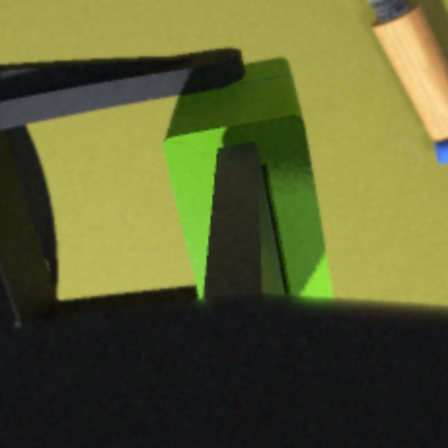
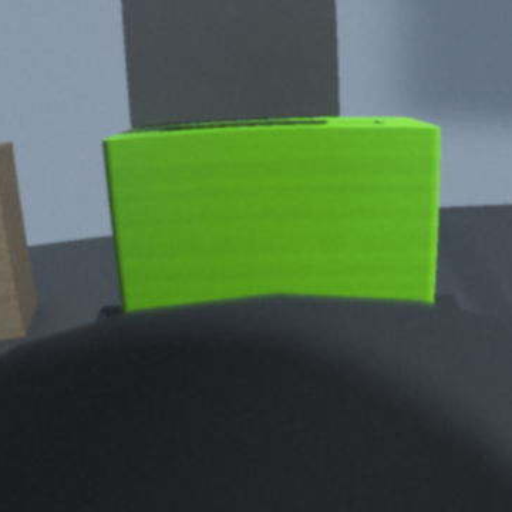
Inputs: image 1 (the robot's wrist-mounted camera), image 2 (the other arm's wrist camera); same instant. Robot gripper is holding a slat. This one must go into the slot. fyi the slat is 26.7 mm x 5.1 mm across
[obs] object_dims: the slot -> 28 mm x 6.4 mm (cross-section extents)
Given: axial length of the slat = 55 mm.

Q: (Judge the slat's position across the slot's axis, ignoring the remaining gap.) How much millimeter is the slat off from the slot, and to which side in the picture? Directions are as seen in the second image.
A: 5 mm to the left
